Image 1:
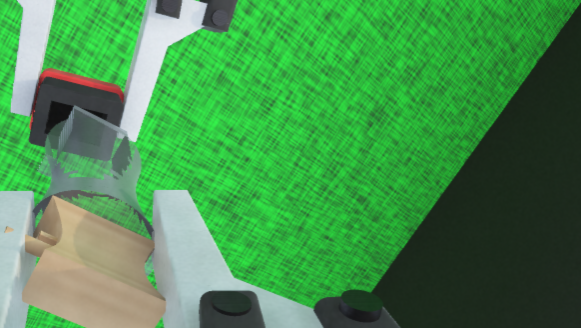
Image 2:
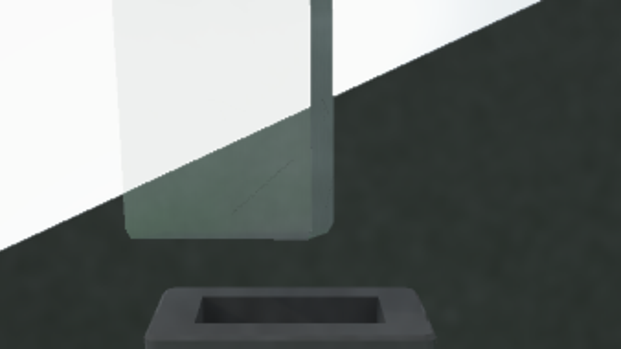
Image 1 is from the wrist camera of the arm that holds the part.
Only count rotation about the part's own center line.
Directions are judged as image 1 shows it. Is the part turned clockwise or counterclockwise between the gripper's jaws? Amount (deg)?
Clockwise, 27°
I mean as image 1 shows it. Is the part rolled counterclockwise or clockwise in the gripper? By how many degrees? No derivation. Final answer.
Clockwise, 27°
